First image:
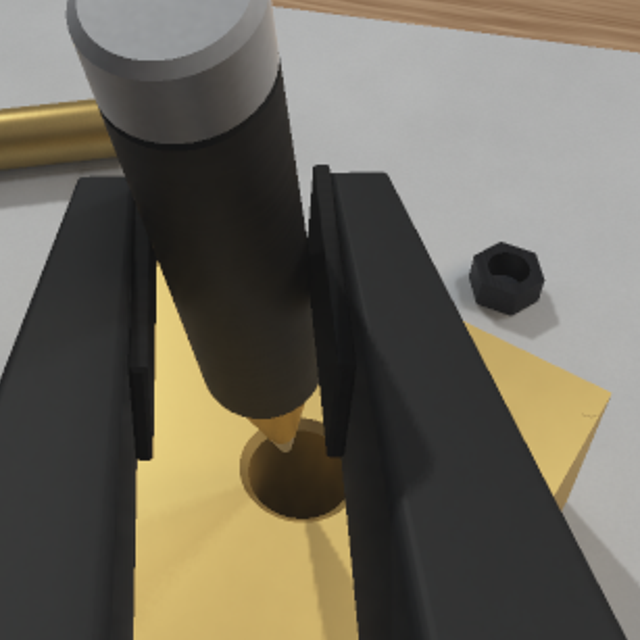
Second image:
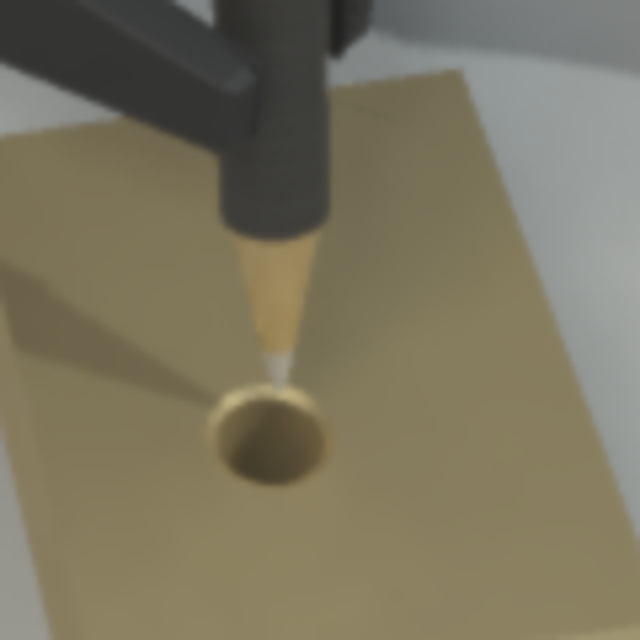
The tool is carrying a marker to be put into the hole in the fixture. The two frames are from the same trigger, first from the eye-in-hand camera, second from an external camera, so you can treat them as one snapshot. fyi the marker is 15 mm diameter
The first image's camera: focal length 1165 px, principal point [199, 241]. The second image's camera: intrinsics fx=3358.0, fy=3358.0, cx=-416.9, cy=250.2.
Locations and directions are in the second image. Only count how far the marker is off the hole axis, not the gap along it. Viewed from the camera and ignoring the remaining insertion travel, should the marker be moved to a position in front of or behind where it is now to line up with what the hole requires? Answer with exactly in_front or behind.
in_front

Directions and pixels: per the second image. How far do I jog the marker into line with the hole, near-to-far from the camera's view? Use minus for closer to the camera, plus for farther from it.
-2.8 mm
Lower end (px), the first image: [285, 447]
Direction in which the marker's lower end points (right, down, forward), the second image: [0.14, 0.81, 0.57]
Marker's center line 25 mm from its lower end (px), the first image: [267, 380]
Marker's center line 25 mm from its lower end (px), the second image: [275, 247]
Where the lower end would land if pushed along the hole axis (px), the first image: [283, 475]
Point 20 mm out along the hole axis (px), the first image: [308, 388]
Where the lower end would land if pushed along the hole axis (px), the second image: [275, 420]

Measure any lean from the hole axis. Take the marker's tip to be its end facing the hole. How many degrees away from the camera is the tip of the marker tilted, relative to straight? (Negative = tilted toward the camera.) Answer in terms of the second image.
-15°

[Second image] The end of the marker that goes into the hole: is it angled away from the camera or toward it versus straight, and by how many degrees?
Toward the camera, 15°
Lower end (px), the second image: [278, 389]
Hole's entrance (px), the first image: [300, 468]
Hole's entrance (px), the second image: [270, 435]
